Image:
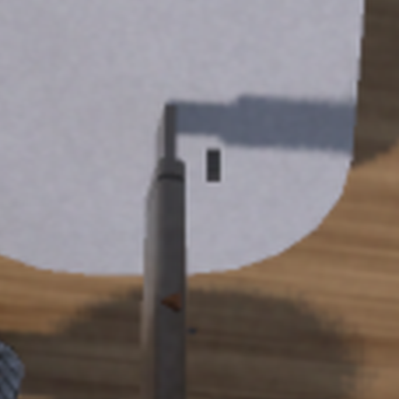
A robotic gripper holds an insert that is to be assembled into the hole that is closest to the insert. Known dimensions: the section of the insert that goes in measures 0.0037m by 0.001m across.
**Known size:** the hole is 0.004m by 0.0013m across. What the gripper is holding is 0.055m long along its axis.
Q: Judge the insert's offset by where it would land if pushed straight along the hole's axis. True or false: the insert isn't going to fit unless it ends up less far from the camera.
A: False
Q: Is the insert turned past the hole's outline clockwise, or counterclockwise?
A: clockwise
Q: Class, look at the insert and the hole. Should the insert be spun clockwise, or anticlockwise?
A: anticlockwise
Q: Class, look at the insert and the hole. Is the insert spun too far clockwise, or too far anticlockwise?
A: clockwise
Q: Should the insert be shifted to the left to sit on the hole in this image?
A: No
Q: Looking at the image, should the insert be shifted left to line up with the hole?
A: No
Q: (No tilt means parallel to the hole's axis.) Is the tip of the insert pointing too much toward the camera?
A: Yes
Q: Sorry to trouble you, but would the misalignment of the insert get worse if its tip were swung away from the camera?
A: No
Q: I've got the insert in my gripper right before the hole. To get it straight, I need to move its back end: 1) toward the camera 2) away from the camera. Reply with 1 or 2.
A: 1
